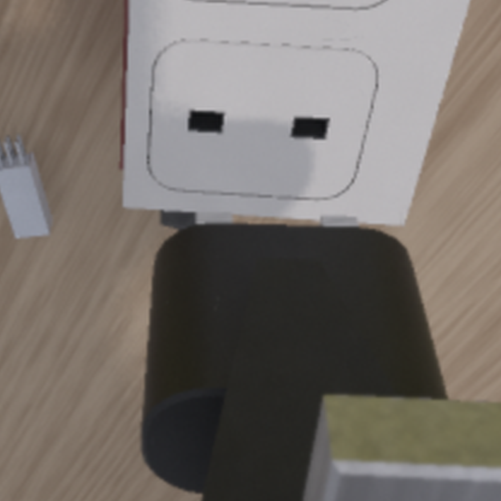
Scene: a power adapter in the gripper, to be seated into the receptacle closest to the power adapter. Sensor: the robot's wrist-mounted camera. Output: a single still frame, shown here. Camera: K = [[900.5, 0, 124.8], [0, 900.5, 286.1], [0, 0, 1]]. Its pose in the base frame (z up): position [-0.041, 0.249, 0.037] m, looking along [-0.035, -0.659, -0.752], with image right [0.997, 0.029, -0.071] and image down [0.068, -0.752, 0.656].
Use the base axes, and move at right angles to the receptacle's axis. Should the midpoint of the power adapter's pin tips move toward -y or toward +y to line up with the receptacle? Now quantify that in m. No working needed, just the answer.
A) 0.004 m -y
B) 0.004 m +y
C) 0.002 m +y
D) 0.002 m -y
D
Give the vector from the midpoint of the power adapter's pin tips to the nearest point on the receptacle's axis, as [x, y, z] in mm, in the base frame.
[-1.4, -2.1, 0.0]
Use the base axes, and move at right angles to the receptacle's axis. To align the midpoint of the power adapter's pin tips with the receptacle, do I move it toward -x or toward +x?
-x
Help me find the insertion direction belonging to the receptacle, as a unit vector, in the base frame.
[0.00, 0.00, -1.00]
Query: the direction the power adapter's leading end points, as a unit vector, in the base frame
[0.00, 0.00, -1.00]
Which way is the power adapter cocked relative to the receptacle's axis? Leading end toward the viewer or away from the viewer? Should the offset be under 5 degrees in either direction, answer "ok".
ok
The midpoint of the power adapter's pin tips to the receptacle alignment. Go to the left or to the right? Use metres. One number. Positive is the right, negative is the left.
-0.002
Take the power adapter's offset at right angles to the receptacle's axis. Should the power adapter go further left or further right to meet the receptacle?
left
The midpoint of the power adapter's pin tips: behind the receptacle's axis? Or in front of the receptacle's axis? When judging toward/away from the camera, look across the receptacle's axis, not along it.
in front
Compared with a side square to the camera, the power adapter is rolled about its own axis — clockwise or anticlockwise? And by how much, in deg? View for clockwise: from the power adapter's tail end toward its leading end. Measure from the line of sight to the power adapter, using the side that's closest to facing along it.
9.5 degrees clockwise
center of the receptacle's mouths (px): (257, 124)
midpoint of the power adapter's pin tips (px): (275, 221)
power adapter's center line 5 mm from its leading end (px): (276, 238)
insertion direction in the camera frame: [0.07, -0.66, 0.75]
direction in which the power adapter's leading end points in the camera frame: [0.07, -0.66, 0.75]
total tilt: 0.0 degrees
